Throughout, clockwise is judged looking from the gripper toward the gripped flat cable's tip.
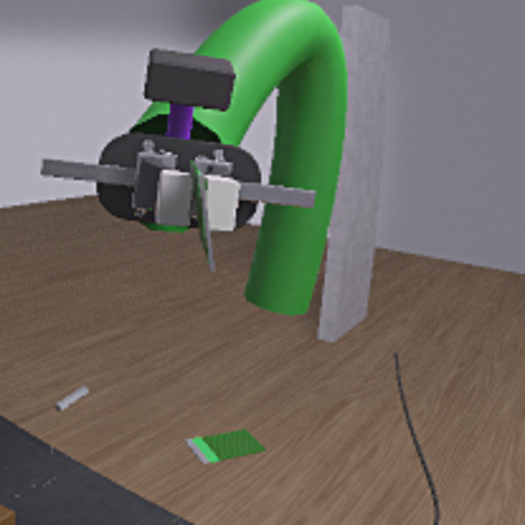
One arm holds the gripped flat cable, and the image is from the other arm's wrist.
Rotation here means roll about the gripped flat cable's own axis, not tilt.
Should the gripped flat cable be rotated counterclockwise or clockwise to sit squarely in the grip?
Counterclockwise
